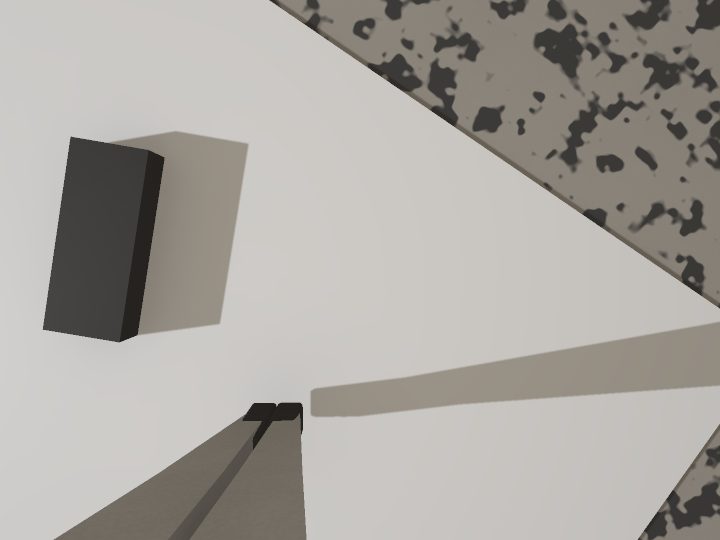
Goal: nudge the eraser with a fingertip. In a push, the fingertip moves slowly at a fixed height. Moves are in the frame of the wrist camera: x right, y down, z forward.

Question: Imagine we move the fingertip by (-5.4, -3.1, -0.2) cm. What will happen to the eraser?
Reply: It slides, and turns clockwise by about 25° (seen from above).
